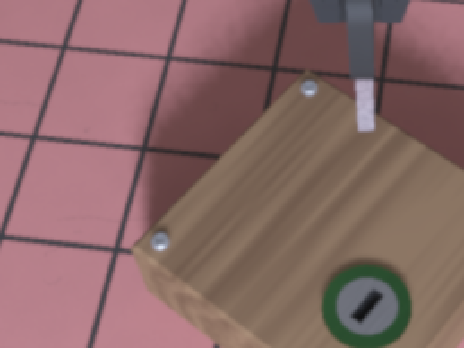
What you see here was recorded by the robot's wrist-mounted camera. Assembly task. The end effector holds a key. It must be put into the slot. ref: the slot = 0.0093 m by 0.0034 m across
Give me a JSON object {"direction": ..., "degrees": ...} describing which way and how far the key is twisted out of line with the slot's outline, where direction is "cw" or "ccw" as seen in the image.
{"direction": "ccw", "degrees": 38}
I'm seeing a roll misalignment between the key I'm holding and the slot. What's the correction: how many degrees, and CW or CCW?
38° CW
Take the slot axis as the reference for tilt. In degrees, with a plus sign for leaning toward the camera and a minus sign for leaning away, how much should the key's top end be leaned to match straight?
+5°
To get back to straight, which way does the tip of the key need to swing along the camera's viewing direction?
Away from the camera
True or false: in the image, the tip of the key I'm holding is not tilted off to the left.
True
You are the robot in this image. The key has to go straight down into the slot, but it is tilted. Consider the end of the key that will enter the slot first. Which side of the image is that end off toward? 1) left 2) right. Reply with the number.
2
